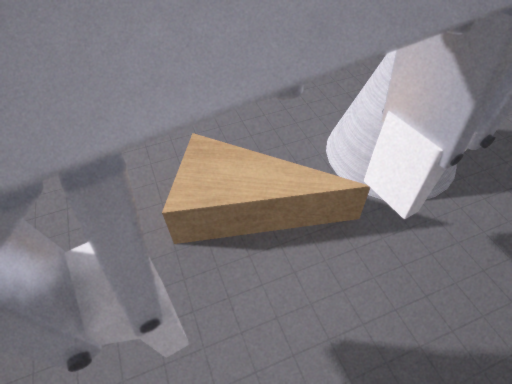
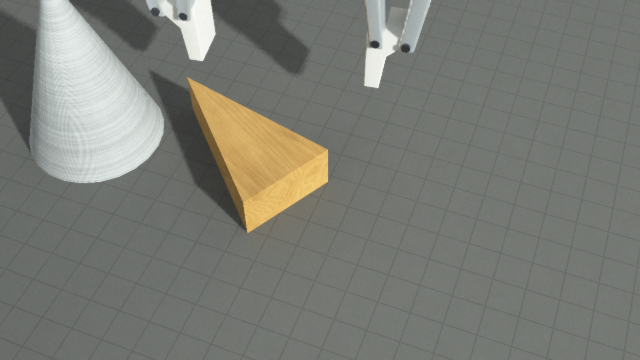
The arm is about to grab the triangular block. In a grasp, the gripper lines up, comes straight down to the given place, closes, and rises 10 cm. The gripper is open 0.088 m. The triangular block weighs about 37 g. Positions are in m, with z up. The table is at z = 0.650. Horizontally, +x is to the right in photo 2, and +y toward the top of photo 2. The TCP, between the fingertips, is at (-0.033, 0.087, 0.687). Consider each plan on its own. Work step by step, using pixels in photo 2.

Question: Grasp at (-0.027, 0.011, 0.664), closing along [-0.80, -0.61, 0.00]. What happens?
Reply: Open fingertips: (222, 242) and (364, 157)
Their height above the table: 0.014 m
Way in: clear.
The fingers overlap it by 0.011 m from their tips.
Width at the pads: 0.052 m
Once gripped, the pads press on it head-on.
Weight: about 37 g
Center of mass: (252, 156), 0.029 m horizontally from the middle of where it's gripped
The pads can hold that.
Answer: It's held firmly, and lifts cleanly.

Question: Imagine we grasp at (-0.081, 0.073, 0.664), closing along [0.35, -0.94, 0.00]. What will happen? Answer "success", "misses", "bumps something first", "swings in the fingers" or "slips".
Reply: Open fingertips: (182, 58) and (223, 166)
Their height above the table: 0.014 m
Way in: a finger hits the triangular block at (246, 155).
Answer: bumps something first

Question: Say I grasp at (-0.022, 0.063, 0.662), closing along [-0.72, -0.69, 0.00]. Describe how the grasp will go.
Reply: Open fingertips: (247, 167) and (365, 84)
Their height above the table: 0.012 m
Way in: a finger hits the triangular block at (229, 138).
Answer: A finger hits the triangular block on the way in.

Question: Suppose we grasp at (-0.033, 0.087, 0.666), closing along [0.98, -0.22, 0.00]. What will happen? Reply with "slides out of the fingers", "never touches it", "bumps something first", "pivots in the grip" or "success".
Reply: Open fingertips: (213, 75) and (366, 98)
Their height above the table: 0.016 m
Way in: clear.
Between the pads: nothing. They close 0.006 m to the side of it.
Answer: never touches it

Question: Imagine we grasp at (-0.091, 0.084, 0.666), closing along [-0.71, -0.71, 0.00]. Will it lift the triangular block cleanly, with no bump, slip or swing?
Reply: Open fingertips: (120, 133) and (244, 54)
Their height above the table: 0.016 m
Way in: a finger hits the cone at (80, 51).
Answer: No
